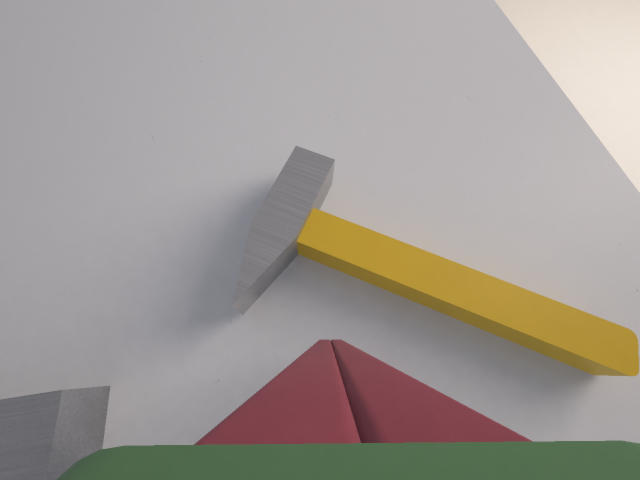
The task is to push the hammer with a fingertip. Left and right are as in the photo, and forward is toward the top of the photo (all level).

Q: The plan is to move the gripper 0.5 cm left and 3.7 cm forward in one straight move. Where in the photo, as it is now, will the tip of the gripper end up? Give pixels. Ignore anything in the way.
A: (319, 271)

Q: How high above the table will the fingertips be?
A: 1.6 cm

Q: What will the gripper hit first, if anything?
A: Nothing
